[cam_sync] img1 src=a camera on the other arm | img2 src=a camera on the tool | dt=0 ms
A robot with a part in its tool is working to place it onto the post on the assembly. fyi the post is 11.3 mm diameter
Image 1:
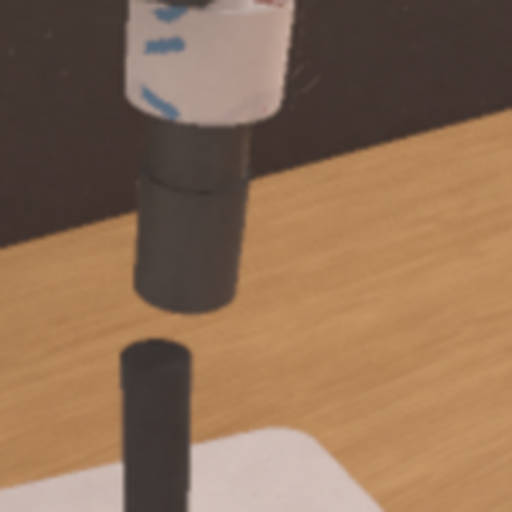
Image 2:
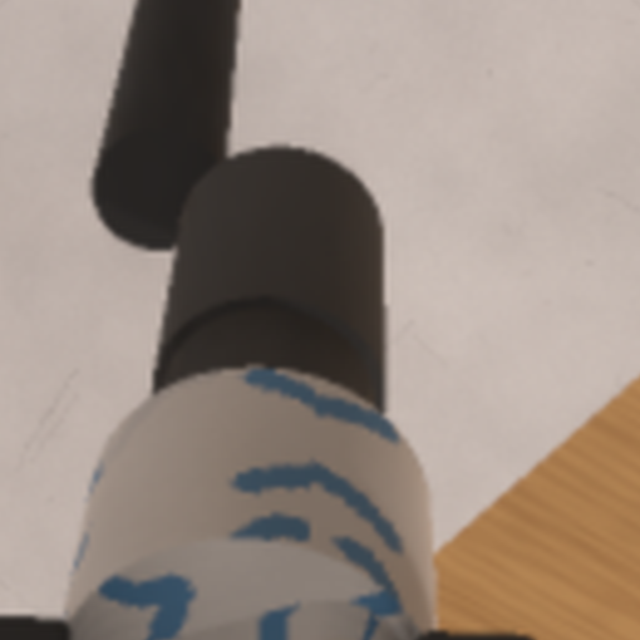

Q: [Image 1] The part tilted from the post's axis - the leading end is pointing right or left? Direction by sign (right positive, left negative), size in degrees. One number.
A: -4

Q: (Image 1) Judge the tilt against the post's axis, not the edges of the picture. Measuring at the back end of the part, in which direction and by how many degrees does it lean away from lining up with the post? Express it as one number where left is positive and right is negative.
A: -4°

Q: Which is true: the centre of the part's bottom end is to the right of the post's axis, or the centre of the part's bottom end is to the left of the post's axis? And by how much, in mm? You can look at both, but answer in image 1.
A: 4.4 mm right

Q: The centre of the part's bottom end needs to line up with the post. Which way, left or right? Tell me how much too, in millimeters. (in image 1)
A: 4.4 mm left

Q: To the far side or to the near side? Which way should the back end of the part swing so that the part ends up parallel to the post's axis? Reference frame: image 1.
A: Far side

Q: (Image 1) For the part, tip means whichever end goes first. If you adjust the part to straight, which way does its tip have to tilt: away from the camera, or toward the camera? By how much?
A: Toward the camera, 4 degrees

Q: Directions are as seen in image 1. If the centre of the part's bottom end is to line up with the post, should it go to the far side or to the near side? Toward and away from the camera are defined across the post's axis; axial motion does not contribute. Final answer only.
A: Near side

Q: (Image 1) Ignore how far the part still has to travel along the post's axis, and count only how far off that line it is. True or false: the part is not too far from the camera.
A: False

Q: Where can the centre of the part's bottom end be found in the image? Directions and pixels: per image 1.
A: (184, 288)

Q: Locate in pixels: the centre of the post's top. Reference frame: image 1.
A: (156, 355)

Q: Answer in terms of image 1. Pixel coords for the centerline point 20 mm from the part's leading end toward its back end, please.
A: (195, 171)

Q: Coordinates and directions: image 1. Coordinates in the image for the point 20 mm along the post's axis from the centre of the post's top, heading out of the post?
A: (155, 235)

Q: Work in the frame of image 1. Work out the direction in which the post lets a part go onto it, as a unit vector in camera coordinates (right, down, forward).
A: [0.01, 0.85, 0.53]

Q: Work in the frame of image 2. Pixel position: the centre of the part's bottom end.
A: (281, 234)

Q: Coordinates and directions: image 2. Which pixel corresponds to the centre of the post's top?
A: (158, 190)

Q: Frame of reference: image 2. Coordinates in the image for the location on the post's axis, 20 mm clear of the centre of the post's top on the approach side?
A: (137, 314)

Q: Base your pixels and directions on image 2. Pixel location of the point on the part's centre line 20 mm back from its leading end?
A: (268, 394)

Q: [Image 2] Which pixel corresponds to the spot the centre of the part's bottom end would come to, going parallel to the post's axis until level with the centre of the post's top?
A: (282, 195)

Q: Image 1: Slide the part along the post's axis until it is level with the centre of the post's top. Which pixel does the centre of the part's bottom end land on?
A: (184, 326)

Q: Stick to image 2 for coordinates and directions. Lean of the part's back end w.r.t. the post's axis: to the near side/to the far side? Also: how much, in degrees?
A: 5° to the far side

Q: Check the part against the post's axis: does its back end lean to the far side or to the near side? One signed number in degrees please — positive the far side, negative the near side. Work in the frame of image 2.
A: +5

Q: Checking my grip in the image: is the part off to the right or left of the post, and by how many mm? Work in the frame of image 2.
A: Right, 10.5 mm

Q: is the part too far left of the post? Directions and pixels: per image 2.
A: no
